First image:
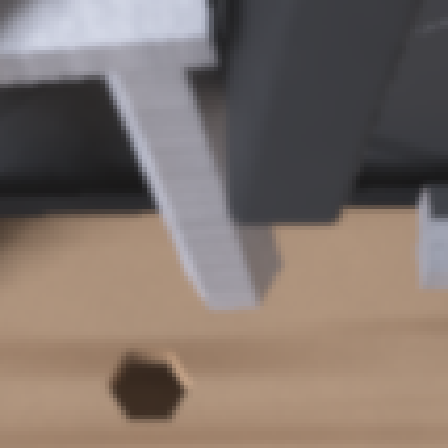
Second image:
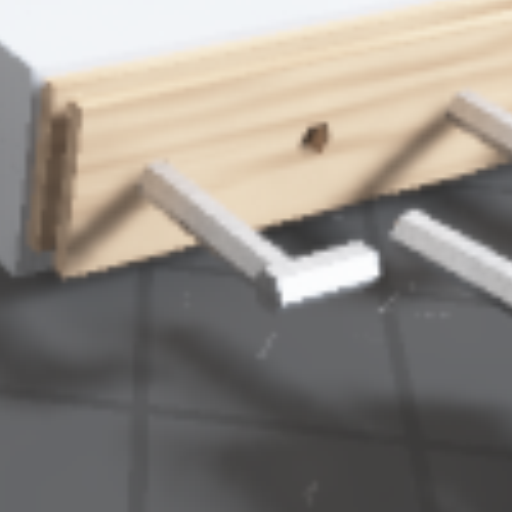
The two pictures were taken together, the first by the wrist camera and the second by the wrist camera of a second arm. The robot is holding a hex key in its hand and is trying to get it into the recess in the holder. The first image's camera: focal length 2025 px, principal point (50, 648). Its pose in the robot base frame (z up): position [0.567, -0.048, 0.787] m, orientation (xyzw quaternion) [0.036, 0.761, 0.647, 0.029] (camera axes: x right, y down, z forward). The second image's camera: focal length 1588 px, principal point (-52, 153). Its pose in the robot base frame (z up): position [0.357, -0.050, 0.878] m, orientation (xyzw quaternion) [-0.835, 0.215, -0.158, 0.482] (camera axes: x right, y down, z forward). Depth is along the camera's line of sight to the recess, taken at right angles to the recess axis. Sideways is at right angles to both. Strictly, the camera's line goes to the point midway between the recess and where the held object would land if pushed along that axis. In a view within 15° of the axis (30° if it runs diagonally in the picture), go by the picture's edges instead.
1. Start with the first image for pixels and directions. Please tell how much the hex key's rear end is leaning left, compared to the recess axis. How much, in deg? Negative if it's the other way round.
+9
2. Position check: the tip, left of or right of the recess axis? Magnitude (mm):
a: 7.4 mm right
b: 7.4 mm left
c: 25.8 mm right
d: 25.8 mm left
a
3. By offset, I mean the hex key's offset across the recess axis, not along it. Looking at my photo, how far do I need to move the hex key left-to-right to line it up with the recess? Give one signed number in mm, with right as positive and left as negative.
-7.4 mm
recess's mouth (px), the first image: (148, 384)
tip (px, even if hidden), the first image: (234, 270)
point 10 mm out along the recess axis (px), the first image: (148, 355)
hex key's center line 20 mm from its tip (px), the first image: (205, 183)
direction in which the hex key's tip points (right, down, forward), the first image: [0.20, 0.15, 0.97]
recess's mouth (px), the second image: (315, 140)
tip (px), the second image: (402, 228)
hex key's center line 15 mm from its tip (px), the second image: (468, 265)
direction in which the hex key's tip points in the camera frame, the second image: [-0.60, -0.41, 0.69]
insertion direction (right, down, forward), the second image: [-0.47, -0.45, 0.76]
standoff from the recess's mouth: 33.9 mm
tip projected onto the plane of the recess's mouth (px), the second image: (286, 146)
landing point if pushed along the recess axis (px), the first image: (221, 384)
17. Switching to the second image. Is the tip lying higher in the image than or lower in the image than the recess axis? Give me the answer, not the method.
lower
